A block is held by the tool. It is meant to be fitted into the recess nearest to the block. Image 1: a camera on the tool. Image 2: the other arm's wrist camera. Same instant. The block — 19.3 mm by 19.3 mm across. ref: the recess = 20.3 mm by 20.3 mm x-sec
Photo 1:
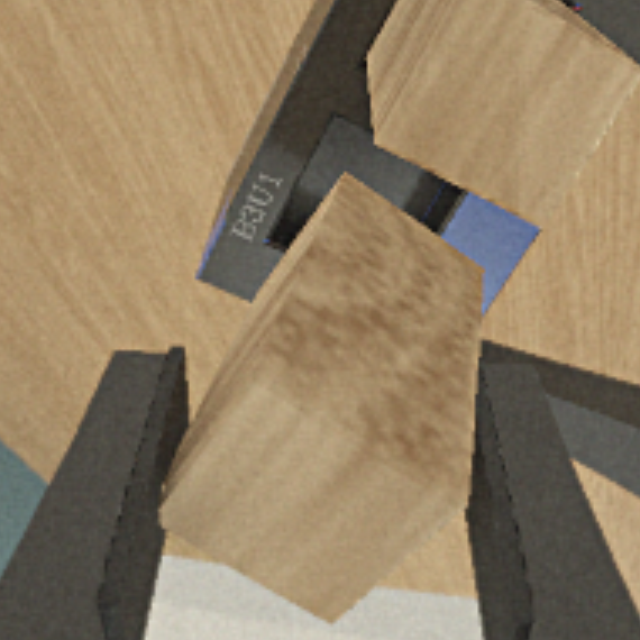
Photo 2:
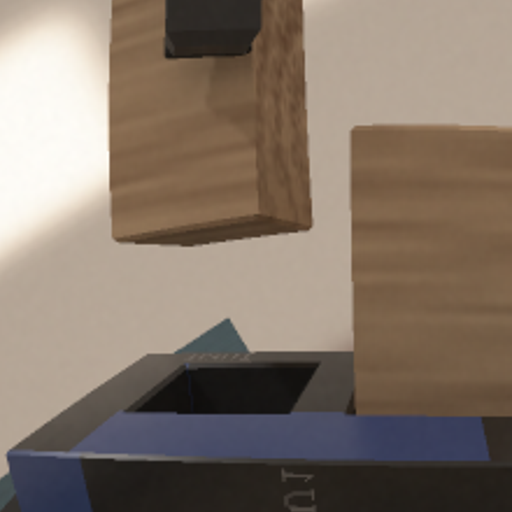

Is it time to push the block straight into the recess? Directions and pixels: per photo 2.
Not yet. Tilt the block's back end 9.3° nearer to the camera, pivoting on its tip. Turn it 6.4° anticlockwise, as seen from its back end. Then guide it straight in.
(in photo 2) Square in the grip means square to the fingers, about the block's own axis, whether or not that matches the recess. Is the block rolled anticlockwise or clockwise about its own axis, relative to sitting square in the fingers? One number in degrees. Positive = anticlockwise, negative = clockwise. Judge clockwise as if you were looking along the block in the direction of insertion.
-31.1
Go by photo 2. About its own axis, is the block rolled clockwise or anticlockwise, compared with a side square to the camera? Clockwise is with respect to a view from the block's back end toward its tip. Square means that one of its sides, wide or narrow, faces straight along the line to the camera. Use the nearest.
clockwise
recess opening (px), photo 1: (367, 212)
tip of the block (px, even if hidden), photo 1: (368, 278)
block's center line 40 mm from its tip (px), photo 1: (299, 506)
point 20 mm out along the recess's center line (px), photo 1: (371, 280)
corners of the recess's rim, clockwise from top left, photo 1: (334, 117), (469, 183), (397, 299), (268, 241)
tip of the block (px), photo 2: (218, 235)
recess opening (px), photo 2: (228, 385)
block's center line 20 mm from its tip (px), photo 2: (212, 86)
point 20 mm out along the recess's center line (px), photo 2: (217, 233)
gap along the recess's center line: 20 mm
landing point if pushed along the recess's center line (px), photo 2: (229, 384)
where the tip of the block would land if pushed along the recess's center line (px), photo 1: (365, 211)
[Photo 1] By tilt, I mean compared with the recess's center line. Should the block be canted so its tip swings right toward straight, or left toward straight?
Left
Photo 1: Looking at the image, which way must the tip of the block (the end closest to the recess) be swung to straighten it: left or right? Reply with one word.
left
